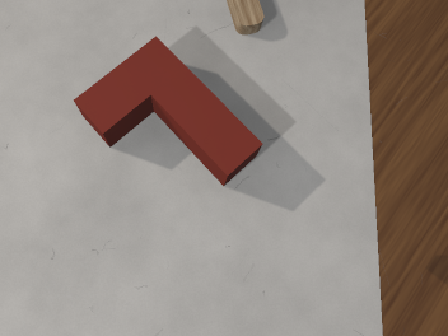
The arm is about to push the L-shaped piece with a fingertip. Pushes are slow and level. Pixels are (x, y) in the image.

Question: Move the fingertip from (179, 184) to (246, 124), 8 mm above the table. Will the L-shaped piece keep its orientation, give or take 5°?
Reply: No
